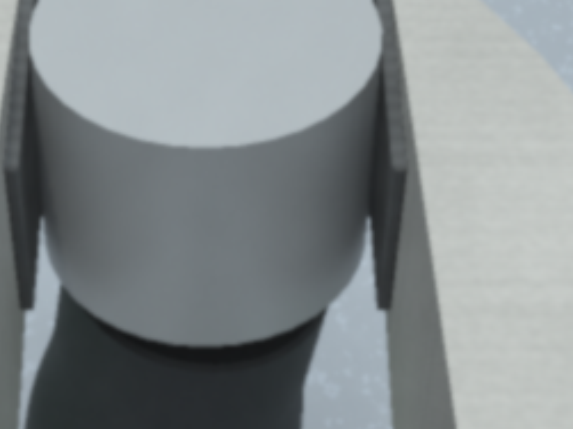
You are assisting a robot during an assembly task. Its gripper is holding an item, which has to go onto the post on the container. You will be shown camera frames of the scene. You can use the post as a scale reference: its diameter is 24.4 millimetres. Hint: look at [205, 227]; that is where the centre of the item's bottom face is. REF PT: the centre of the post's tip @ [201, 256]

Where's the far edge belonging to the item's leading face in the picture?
[230, 122]
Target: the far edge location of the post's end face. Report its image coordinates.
[221, 163]
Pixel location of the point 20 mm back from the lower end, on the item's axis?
[205, 50]
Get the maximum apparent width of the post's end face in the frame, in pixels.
259 px
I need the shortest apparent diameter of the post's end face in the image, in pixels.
201 px
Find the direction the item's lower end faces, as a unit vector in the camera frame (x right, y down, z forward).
[0.00, 0.77, 0.64]
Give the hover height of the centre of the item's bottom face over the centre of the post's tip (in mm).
5.2 mm
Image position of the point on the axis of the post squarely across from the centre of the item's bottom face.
[209, 220]
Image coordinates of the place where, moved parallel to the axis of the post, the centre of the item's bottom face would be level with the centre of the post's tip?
[197, 263]
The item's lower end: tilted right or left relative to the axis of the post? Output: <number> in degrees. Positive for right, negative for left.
8.8
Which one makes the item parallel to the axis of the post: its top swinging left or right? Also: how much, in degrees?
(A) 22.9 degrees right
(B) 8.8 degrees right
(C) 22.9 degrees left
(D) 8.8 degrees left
B
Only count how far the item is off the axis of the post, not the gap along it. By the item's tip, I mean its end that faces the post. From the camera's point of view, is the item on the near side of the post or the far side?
The near side.
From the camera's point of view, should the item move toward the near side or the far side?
Toward the far side.
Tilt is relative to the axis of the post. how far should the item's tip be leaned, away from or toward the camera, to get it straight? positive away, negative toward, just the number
+4.3°
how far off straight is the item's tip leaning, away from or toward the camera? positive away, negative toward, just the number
-4.3°
